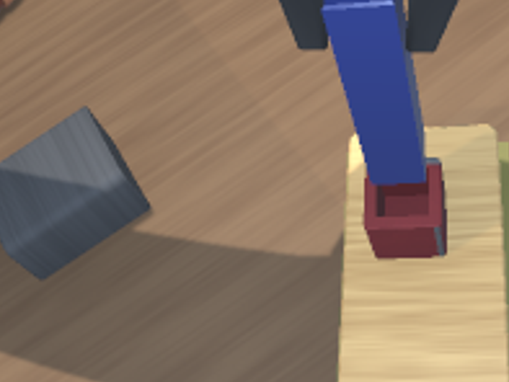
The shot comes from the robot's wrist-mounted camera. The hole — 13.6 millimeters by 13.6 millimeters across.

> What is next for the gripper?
Tilt the grasped square peg's top 3° nearer to the camera, pivoting on its tip. Move the grasped square peg 1 mm to the left and 4 mm nearer to the camera. Then push it straight in.

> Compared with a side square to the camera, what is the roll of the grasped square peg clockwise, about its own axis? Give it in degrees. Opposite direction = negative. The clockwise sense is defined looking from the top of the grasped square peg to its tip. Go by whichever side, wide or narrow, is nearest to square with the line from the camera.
11

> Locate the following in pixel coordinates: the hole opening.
(402, 192)

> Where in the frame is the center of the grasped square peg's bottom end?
(399, 161)

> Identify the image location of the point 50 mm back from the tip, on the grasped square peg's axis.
(369, 28)

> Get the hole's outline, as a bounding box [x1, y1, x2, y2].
[375, 167, 429, 217]

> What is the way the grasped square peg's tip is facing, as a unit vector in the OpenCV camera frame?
[0.14, 0.64, 0.76]

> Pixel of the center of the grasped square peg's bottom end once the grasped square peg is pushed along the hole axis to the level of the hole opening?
(403, 177)
